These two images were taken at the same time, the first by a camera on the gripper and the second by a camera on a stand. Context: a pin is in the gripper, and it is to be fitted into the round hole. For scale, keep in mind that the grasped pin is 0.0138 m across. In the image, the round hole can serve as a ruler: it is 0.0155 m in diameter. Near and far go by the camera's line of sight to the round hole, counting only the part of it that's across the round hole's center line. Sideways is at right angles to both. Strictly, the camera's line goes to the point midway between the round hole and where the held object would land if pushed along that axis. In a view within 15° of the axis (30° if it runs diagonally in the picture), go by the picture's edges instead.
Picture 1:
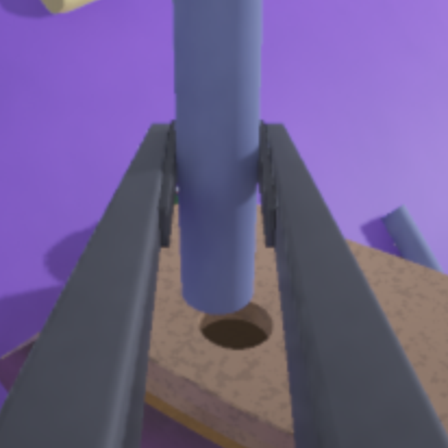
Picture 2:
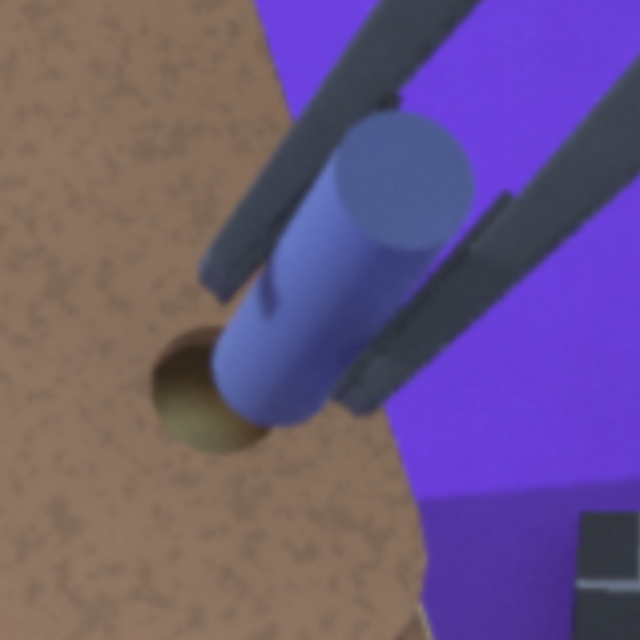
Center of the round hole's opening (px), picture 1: [235, 323]
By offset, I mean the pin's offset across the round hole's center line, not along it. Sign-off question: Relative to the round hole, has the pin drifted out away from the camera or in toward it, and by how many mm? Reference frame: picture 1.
In toward the camera, 2.6 mm
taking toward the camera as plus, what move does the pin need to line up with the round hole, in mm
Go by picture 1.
-2.6 mm
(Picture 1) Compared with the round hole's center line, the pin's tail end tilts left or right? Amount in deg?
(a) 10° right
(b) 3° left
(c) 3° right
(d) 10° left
b
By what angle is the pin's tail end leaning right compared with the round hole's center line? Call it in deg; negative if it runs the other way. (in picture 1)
-3
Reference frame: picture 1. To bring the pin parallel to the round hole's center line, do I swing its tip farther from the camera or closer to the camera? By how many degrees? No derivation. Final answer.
0°
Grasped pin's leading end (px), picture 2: [274, 368]
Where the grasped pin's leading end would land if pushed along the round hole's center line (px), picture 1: [214, 330]
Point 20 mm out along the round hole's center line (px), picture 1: [243, 247]
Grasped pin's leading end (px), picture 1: [217, 290]
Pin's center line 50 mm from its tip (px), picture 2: [378, 218]
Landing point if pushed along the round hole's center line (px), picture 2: [259, 400]
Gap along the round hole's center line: 11.0 mm
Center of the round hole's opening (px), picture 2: [217, 389]
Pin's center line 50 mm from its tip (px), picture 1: [217, 43]
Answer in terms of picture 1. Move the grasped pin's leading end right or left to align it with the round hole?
Right
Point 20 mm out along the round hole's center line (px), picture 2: [243, 330]
